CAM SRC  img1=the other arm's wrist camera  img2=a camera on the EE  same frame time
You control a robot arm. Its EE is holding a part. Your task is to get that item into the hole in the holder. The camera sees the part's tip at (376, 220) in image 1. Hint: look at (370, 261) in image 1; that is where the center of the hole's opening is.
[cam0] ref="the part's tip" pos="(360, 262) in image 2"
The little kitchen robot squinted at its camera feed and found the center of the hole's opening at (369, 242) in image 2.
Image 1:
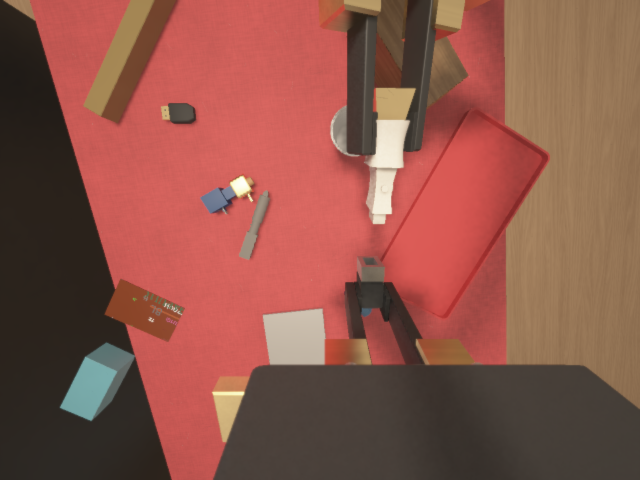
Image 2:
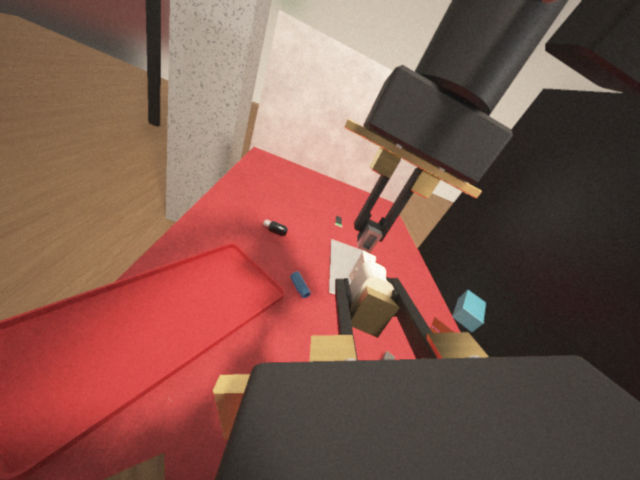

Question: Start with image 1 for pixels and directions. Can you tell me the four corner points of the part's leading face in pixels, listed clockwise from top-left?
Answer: (369, 216), (379, 216), (384, 223), (373, 223)
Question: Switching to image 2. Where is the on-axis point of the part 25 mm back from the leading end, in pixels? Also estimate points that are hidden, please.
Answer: (364, 279)
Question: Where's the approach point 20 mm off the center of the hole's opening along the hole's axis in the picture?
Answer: (371, 255)
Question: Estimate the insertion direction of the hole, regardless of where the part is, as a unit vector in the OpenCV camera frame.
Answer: [0.10, -0.48, 0.87]
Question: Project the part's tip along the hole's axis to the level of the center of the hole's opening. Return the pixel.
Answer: (360, 247)
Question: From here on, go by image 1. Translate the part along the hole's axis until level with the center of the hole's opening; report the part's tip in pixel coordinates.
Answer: (374, 256)
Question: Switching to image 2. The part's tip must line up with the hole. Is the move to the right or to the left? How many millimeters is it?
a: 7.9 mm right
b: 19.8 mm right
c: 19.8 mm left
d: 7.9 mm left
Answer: a
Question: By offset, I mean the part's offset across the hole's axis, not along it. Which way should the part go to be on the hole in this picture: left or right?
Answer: right
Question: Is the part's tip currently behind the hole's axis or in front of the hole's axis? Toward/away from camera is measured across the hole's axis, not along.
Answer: Behind
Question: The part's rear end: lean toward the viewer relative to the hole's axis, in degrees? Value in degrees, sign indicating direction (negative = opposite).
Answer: +9
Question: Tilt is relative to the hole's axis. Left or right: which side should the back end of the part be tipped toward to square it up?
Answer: Left
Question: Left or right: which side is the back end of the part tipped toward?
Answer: Right
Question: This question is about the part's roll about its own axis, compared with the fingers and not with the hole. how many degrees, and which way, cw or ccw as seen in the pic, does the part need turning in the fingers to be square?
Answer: 27° ccw
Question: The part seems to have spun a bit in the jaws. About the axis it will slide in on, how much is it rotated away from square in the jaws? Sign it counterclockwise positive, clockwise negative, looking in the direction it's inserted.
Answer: -27°
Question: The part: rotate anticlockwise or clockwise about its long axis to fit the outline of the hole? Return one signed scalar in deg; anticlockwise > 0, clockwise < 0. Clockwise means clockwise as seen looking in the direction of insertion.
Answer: 0
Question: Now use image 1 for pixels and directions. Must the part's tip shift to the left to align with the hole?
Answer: Yes
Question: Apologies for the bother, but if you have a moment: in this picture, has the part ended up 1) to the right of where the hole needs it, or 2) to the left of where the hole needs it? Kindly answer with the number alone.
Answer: 1
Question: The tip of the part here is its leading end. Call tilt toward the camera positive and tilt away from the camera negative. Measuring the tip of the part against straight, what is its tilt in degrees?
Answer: -10°
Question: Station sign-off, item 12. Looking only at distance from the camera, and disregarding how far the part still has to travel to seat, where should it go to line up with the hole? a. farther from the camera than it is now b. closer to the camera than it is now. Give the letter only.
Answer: b
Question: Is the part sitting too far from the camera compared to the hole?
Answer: Yes
